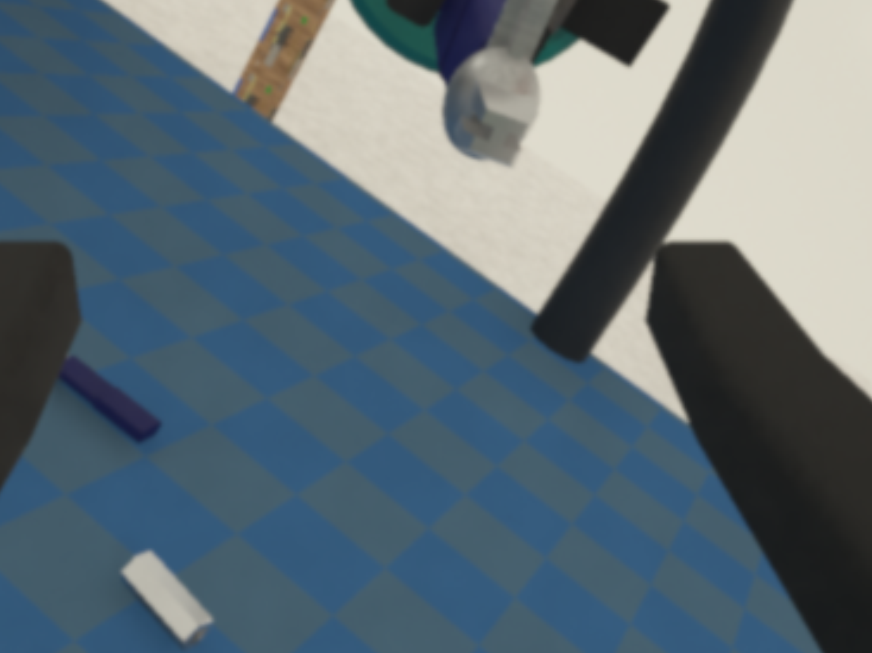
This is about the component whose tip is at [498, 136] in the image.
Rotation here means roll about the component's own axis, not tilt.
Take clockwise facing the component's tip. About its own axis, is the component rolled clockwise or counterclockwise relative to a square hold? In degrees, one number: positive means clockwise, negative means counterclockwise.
-8
